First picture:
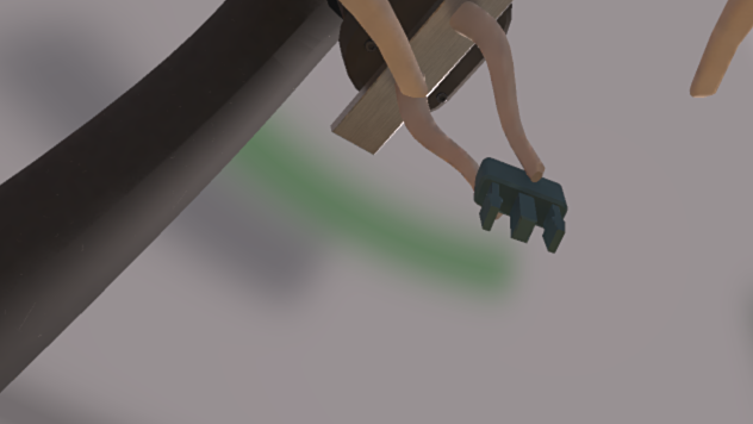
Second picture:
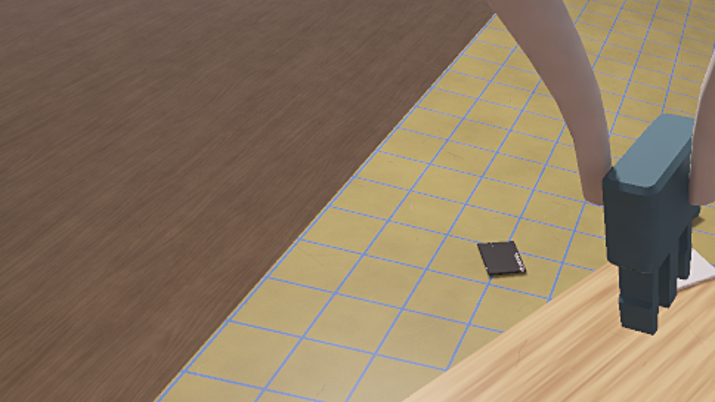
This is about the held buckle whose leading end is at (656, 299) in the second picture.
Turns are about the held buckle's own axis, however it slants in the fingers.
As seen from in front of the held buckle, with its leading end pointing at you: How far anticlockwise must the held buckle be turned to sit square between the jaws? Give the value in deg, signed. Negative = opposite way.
-22

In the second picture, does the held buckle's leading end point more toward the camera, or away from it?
away
